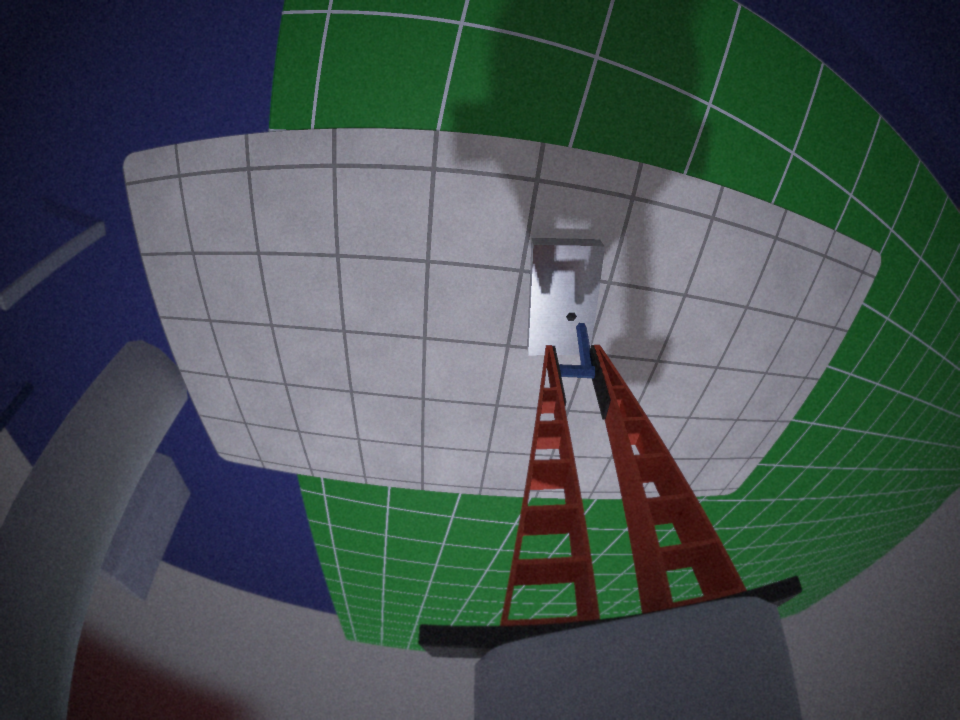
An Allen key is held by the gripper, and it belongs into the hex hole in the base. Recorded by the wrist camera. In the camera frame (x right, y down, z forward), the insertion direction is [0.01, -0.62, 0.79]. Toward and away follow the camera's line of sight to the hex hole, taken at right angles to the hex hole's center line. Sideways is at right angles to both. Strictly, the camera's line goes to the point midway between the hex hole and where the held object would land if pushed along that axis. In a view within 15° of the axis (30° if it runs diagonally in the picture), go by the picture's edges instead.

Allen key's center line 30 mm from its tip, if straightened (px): (594, 364)
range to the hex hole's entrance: 21.2 cm
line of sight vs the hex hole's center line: 34°
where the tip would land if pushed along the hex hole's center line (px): (576, 312)
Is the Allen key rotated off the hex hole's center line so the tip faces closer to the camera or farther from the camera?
farther
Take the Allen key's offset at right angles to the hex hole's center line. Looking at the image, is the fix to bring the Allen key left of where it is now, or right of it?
The fix is to bring it left.
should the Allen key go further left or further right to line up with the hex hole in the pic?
further left
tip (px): (581, 326)
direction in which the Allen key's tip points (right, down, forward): [0.11, -0.61, 0.78]
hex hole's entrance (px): (571, 316)
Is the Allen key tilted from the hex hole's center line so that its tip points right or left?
right
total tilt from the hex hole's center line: 6°
